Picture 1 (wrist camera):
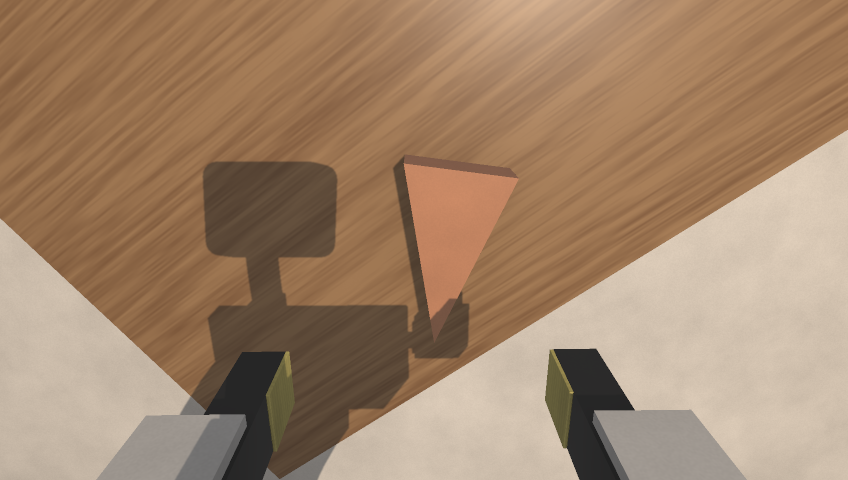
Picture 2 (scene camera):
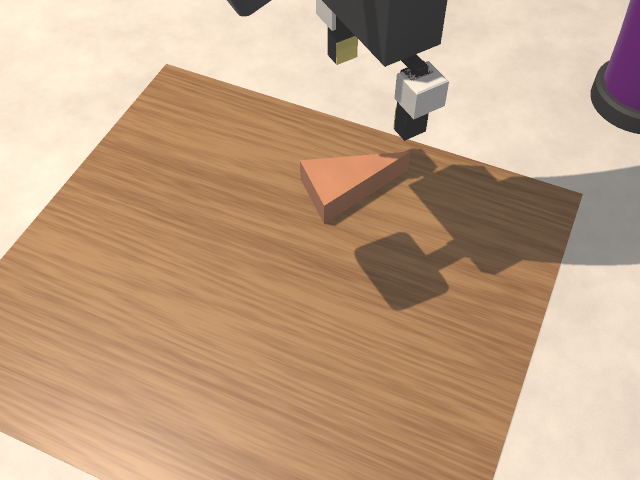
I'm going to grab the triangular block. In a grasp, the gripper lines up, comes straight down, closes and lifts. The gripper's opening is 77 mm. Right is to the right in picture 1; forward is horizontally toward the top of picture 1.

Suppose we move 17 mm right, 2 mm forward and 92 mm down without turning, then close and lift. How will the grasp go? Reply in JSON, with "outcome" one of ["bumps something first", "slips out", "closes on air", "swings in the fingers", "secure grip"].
{"outcome": "closes on air"}

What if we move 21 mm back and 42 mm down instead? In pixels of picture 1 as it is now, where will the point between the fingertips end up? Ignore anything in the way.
(419, 357)
